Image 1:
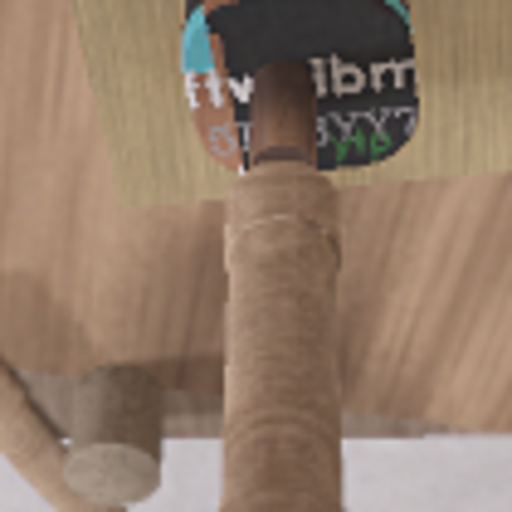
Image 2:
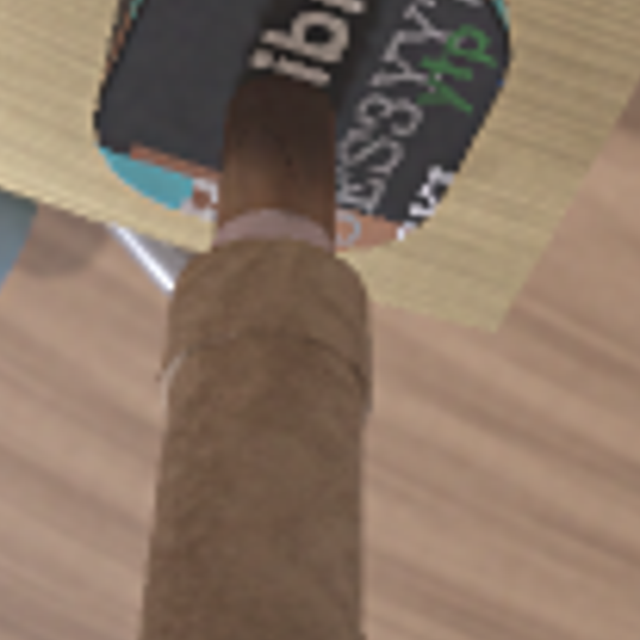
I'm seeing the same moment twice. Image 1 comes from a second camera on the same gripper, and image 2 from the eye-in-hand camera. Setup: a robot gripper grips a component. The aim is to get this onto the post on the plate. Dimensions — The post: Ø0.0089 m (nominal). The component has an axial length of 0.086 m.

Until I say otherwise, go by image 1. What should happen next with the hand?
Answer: It's lined up and straight, so guide it straight on.
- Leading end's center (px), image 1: [282, 202]
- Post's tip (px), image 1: [283, 172]
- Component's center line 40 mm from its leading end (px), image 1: [282, 444]
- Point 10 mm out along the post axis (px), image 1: [283, 222]
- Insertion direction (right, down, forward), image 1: [0.01, -0.71, 0.70]
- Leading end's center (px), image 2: [270, 305]
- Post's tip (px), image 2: [272, 254]
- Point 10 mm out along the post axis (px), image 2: [268, 338]
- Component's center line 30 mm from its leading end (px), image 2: [253, 604]
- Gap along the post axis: 6 mm
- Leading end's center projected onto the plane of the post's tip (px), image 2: [272, 255]
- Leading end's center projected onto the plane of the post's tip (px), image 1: [282, 172]

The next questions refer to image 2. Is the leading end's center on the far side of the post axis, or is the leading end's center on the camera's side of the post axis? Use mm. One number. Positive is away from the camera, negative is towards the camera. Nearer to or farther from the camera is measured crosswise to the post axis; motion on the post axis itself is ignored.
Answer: 0
